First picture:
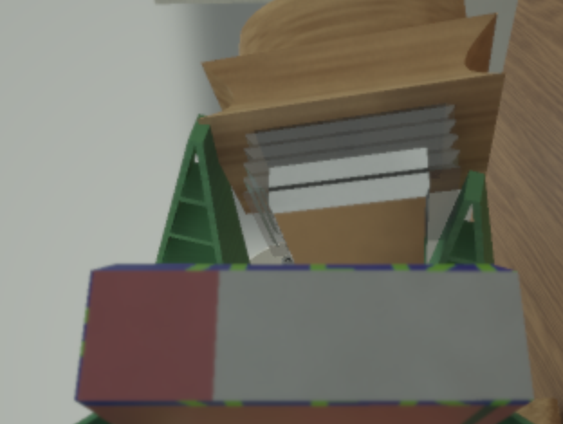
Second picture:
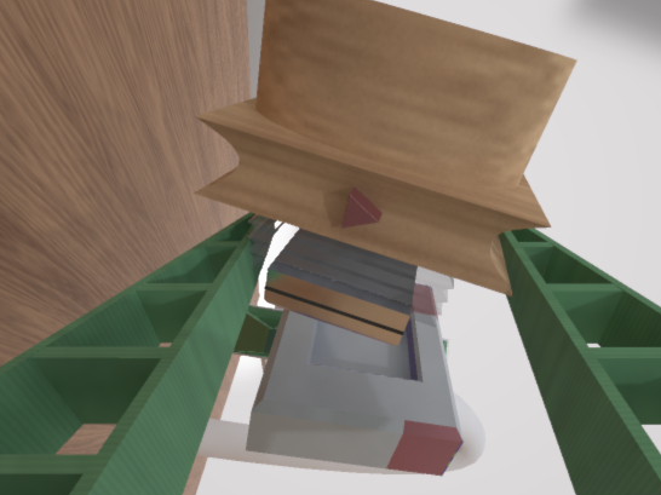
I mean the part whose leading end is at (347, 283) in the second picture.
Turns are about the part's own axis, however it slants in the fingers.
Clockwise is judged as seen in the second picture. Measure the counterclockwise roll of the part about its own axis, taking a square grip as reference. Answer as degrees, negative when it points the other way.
-10.8
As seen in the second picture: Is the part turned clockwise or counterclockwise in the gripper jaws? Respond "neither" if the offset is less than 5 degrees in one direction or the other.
Clockwise
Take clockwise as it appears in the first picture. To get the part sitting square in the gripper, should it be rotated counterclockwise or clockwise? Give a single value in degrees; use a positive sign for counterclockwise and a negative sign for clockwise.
-10.8
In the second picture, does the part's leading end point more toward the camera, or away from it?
Away
